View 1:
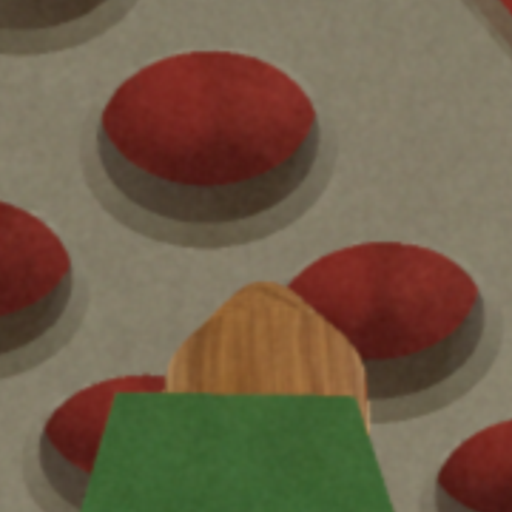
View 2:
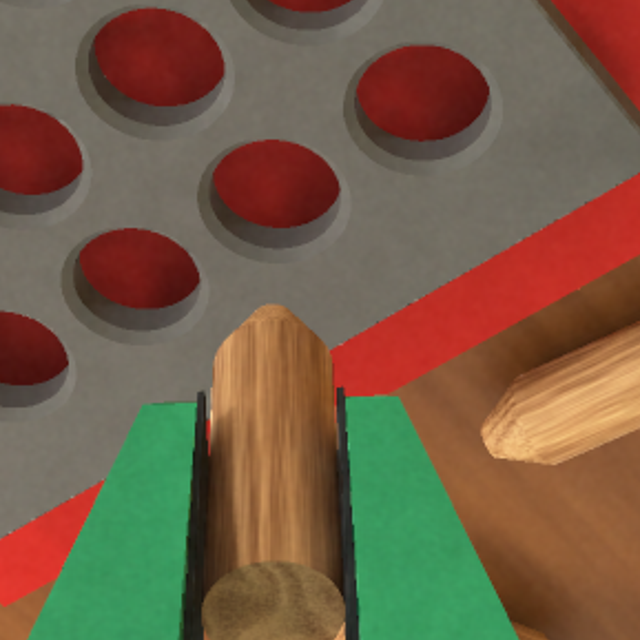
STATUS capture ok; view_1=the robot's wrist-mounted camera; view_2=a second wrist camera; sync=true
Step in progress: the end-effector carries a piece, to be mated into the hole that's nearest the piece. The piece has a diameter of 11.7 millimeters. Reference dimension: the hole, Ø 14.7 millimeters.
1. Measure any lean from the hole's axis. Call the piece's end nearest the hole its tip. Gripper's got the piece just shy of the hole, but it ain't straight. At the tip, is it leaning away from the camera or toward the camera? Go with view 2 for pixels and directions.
Away
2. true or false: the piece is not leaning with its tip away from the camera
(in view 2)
false
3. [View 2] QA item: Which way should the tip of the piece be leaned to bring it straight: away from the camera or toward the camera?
The tip should be leaned 2° toward the camera.
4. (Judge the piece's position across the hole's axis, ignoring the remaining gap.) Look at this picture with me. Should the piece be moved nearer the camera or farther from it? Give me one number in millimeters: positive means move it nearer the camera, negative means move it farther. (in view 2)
+3 mm
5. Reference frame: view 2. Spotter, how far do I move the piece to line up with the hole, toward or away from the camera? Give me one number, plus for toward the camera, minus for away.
+3 mm
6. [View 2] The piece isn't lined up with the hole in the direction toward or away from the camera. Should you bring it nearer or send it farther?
Nearer
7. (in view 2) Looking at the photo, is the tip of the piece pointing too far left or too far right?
It's pointing too far left.
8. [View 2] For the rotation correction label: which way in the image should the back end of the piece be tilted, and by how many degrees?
Left, 5°
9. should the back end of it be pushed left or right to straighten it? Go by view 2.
left
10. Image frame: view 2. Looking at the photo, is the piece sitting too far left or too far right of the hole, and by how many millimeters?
Too far right, 2 mm
